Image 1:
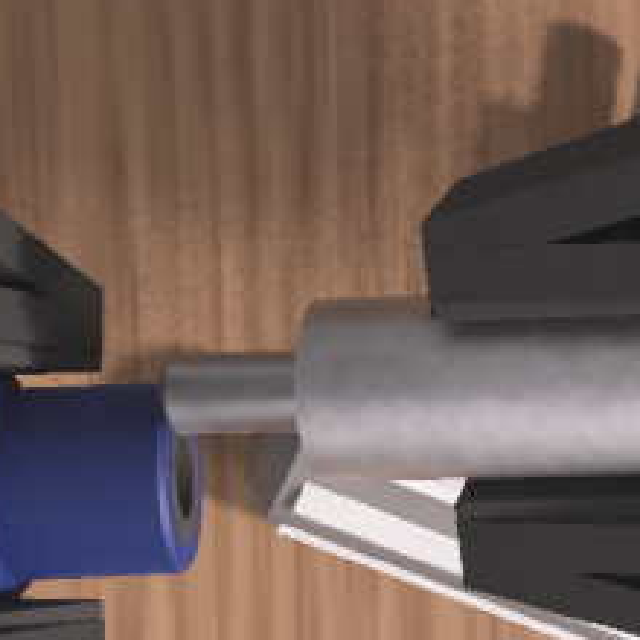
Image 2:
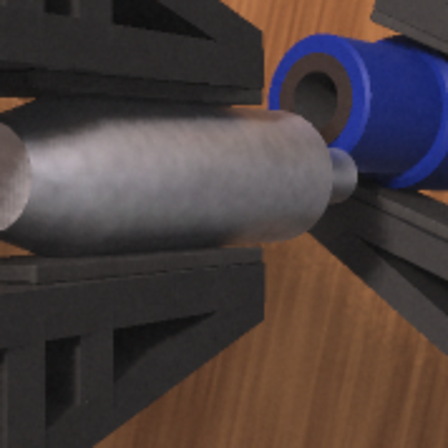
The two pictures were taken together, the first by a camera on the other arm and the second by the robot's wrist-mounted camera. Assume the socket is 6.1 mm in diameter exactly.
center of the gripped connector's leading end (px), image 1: (169, 394)
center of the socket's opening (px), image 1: (184, 477)
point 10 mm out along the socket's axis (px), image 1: (323, 471)
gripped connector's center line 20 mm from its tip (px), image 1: (455, 386)
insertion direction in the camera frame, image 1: [-1.00, 0.04, 0.00]
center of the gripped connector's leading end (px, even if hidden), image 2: (337, 175)
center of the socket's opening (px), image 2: (315, 100)
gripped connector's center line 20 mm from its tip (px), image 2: (217, 176)
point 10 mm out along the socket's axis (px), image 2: (243, 90)
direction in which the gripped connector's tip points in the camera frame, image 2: [0.35, 0.00, 0.94]
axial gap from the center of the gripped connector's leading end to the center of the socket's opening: 1 mm
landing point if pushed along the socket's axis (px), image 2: (341, 176)
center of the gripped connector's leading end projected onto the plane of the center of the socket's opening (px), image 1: (161, 394)
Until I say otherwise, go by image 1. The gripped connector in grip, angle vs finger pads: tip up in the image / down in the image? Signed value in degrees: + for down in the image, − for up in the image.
0
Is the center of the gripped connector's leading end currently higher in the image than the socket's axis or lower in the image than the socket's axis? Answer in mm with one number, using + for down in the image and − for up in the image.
-6
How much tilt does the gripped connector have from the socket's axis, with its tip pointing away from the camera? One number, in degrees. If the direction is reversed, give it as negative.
+11
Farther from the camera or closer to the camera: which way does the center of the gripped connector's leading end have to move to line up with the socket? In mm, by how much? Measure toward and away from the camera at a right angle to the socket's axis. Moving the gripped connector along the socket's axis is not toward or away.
6 mm farther
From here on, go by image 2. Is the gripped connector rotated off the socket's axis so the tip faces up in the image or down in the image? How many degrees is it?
2° up
